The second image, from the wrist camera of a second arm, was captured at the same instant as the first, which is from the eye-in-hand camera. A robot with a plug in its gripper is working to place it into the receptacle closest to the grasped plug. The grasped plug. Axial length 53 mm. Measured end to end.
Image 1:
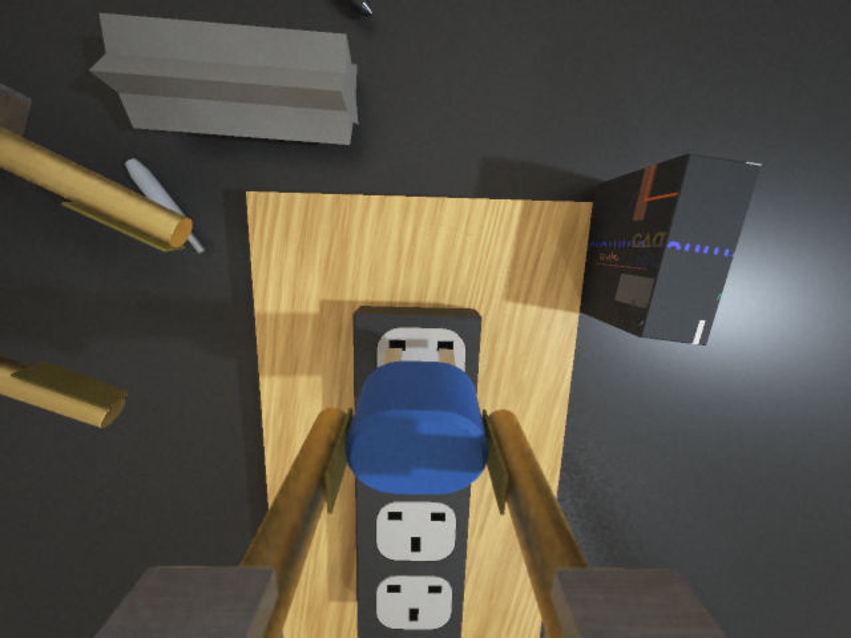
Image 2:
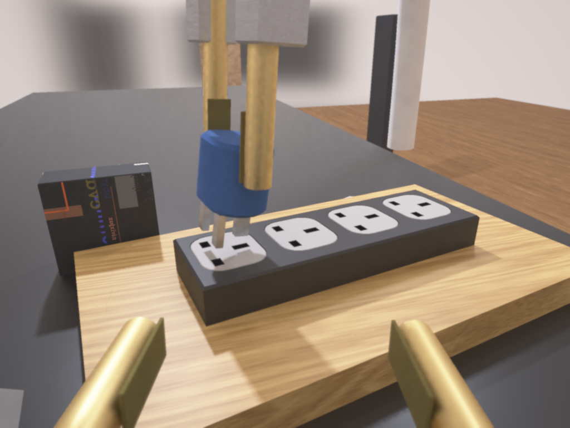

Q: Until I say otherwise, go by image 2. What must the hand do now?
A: Tilt the plug's tail end 9 degrees to the left, pivoting on its tip. Then guide it straight in.
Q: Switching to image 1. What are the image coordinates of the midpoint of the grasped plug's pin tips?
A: x=419, y=371
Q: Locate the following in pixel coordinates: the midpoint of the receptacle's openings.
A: x=420, y=365
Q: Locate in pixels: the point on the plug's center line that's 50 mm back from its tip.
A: x=416, y=451
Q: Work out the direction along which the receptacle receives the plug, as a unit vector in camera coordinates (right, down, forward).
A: [-0.01, -0.21, 0.98]
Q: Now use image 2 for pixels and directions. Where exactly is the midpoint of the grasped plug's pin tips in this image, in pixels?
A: x=227, y=236
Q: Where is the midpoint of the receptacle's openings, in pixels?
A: x=227, y=249
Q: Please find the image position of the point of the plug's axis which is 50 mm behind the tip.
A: x=236, y=144
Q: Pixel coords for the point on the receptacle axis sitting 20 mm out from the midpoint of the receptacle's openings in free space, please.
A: x=225, y=215
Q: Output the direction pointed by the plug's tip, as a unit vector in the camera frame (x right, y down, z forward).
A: [-0.14, 0.93, 0.33]
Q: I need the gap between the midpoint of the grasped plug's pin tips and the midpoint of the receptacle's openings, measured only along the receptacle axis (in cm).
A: 0.81 cm
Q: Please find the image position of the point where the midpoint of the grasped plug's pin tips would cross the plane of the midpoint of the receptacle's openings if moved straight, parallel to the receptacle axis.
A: x=228, y=249
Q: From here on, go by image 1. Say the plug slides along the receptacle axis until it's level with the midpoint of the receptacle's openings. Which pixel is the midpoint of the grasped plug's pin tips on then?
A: x=419, y=365
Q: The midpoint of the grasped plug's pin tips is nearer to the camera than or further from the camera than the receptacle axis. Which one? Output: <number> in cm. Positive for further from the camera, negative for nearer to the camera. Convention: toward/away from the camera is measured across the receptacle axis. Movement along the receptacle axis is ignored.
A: 0.00
